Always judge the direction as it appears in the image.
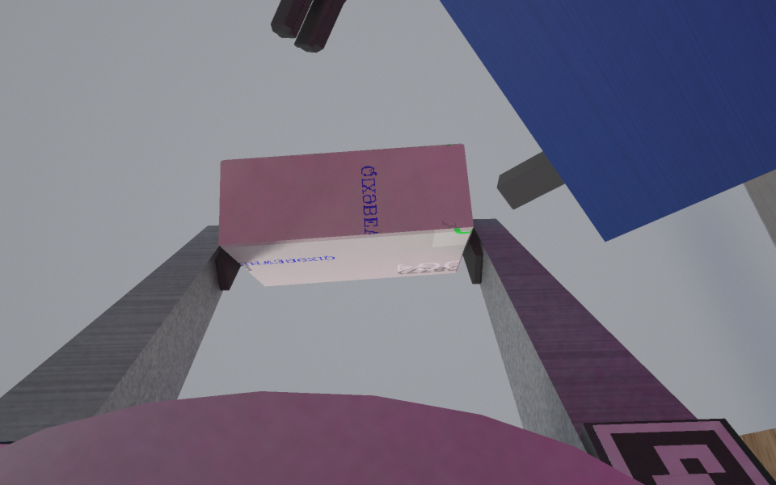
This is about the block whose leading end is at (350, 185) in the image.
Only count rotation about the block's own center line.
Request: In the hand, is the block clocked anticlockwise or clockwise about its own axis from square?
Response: anticlockwise
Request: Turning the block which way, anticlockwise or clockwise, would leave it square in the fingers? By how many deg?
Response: 2° clockwise
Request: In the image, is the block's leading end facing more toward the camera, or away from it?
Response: away
